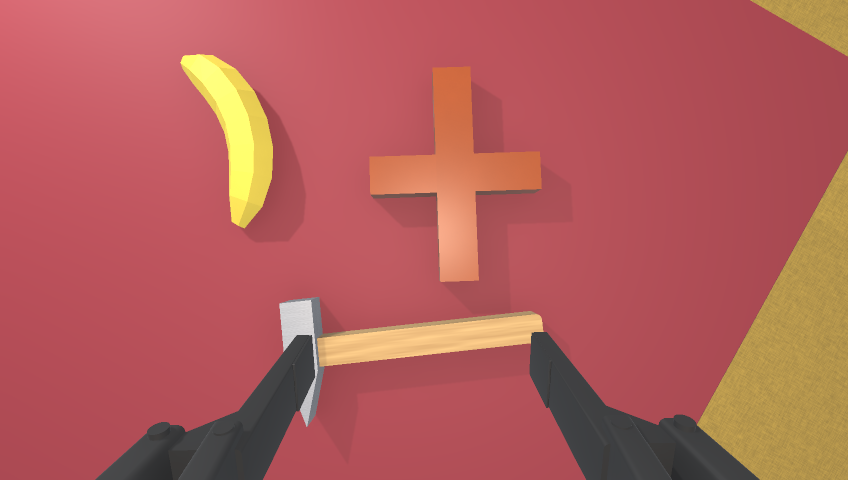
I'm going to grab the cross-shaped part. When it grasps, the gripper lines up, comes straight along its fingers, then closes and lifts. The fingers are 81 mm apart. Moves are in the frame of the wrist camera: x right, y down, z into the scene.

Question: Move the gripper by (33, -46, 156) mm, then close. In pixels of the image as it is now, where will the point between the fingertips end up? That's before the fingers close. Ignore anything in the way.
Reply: (465, 236)

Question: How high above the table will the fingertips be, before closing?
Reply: 12 mm

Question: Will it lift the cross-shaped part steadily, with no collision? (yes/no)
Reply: yes

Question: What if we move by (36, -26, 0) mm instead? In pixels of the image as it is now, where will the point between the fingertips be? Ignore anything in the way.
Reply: (518, 285)

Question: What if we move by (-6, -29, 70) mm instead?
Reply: (411, 265)

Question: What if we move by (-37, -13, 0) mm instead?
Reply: (323, 319)

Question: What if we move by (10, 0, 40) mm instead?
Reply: (444, 330)

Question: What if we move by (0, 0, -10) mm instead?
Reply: (422, 362)

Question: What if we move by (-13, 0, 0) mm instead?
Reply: (387, 354)

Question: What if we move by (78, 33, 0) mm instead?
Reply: (629, 443)

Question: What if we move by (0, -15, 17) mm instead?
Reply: (422, 306)
